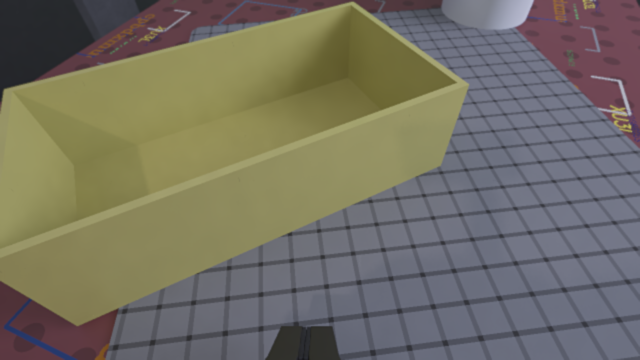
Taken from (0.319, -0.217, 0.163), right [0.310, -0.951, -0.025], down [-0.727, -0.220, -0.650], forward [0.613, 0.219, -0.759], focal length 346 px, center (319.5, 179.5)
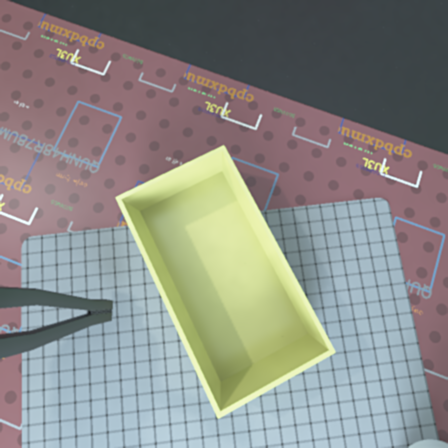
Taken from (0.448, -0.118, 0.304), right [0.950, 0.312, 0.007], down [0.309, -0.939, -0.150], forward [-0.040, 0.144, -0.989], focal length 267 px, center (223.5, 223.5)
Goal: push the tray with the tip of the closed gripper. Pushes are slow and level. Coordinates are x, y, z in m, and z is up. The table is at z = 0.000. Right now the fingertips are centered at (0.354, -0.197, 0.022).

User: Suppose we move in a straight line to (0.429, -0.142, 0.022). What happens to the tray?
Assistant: It slides along with almost no turn.

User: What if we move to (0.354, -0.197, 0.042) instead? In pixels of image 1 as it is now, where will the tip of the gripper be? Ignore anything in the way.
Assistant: (303, 324)

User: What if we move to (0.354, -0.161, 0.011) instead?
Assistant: (228, 321)

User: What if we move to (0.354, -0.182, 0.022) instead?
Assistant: (271, 329)
